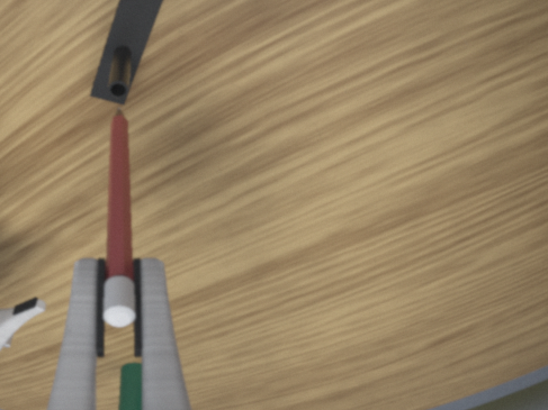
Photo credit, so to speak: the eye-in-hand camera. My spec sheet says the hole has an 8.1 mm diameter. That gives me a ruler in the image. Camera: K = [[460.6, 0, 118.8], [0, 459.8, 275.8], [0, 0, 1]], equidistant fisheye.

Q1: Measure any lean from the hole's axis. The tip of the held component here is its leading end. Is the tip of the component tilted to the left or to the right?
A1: The tip is tilted to the left.
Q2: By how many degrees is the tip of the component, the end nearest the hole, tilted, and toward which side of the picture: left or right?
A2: 2° to the left
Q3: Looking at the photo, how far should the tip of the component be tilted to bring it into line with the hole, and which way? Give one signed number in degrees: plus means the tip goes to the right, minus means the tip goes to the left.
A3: 2°
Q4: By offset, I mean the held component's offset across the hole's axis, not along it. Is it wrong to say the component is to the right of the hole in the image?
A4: No
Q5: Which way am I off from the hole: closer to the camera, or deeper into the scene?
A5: Closer to the camera.
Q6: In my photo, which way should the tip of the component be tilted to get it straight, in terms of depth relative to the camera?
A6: Toward the camera
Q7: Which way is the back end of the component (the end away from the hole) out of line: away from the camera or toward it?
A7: Toward it
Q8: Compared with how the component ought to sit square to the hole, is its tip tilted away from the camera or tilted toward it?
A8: Away from the camera
